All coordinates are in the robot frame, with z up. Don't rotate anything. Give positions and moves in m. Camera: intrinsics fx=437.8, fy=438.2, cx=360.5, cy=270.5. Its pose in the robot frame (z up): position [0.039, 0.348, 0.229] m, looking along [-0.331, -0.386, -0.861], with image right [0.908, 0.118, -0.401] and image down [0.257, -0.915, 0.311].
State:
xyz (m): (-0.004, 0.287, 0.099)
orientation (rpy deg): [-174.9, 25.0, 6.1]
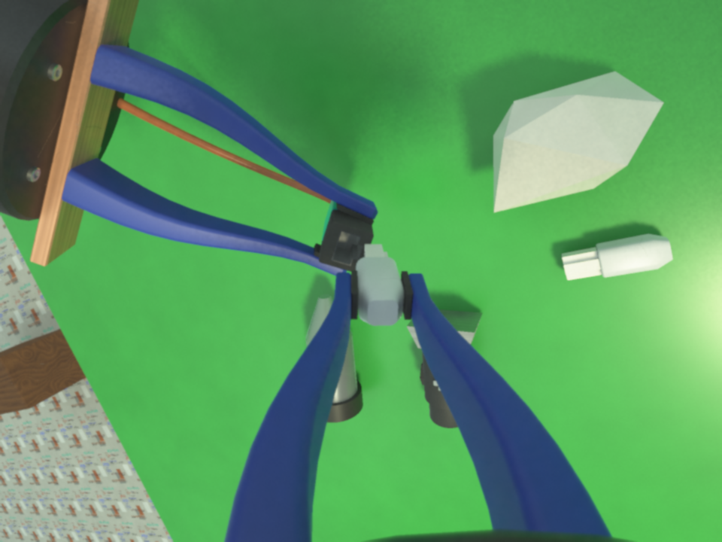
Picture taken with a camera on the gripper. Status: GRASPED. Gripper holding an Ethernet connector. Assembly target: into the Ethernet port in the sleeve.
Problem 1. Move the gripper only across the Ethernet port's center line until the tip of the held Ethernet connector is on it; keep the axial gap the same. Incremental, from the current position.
(-0.010, 0.003, 0.005)

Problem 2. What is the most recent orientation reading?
[-174.9, 25.0, 6.1]
